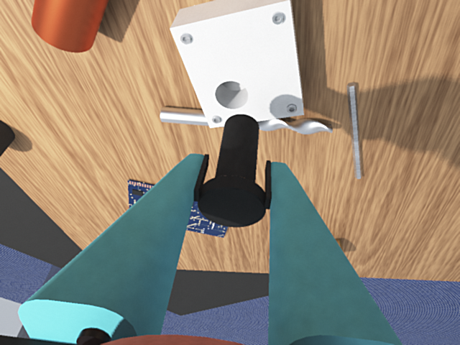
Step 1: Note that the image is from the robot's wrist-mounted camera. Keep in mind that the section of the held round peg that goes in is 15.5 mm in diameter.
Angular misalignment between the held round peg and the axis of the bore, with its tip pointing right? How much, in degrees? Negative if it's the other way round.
0.0

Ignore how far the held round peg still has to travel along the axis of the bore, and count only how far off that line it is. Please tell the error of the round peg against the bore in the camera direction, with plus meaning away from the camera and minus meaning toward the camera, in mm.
-3 mm

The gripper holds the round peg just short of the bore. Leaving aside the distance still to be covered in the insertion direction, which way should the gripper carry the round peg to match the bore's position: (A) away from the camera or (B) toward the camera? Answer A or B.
A
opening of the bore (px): (231, 95)
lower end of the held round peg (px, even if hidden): (241, 125)
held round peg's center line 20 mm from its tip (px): (237, 158)
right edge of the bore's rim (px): (248, 98)
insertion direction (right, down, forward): [0.11, -0.75, 0.65]
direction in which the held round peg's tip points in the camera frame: [0.11, -0.75, 0.65]
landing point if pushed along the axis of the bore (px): (246, 92)
